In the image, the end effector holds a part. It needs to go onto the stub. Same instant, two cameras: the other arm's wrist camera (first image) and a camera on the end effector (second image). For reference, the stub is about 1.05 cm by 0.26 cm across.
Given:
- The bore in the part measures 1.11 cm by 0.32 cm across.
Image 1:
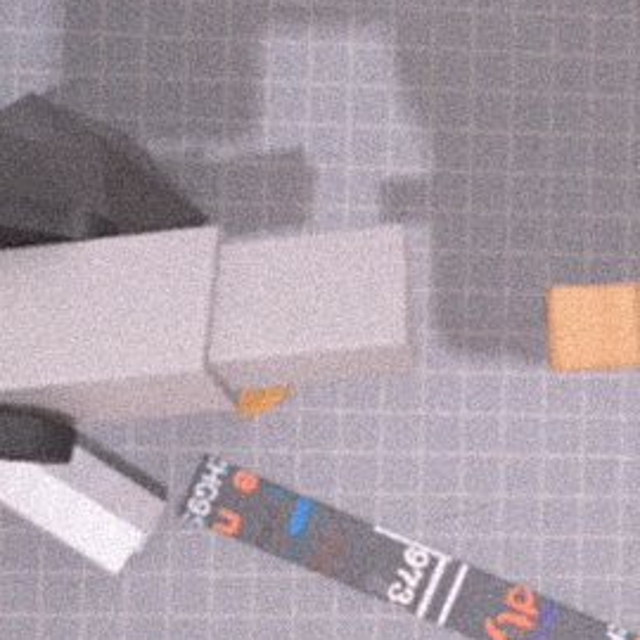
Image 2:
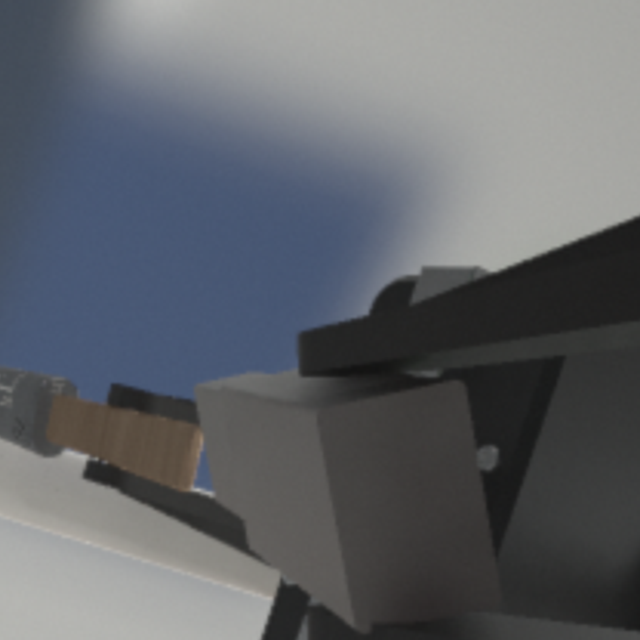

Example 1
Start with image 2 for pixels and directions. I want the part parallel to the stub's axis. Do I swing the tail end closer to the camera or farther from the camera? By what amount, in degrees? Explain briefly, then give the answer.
Leading end at x=235, y=437
50 mm back along its center line: x=378, y=495
If it were straight, that would be at x=489, y=497
The difference has a component of 98.8 px closer to the camera
At about 9.66 px/mm, that's 98.8 / 9.66 = 10.2 mm
Its tail end leans asin(10.2 / 50) = 12° that way, so its leading end points farther from the camera
=> Farther, 12°
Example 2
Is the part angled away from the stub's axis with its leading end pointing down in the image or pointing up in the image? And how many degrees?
Up, 3°
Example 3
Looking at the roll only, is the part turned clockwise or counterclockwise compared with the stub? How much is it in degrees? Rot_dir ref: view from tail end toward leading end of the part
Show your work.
Across its leading end, its midline runs from x=224, y=377 to x=247, y=496
Matched to the stub, that would run from x=249, y=377 to x=222, y=496
So it's rolled about 24° counterclockwise
=> Counterclockwise, 24°
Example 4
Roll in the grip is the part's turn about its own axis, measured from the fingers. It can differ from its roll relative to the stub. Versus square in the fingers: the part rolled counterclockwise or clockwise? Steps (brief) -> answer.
Across its leading end, its midline runs from x=224, y=377 to x=247, y=496
Square in the fingers, that would run from x=236, y=376 to x=235, y=497
So it's rolled about 11° counterclockwise
=> Counterclockwise
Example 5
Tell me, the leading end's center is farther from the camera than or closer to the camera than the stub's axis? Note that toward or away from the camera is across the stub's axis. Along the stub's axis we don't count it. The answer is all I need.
Closer
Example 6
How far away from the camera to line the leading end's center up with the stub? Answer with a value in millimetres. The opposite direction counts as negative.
2.8
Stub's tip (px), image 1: x=547, y=328
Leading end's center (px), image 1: x=409, y=297
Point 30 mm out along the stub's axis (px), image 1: x=299, y=341
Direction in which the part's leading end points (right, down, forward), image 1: [0.99, -0.11, -0.06]
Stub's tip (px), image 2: x=192, y=459
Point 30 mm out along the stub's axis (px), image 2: x=294, y=490
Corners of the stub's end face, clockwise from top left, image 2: x=195, y=429, x=202, y=431, x=190, y=488, x=182, y=487
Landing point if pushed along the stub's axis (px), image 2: x=185, y=425
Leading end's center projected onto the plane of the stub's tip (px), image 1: x=539, y=291
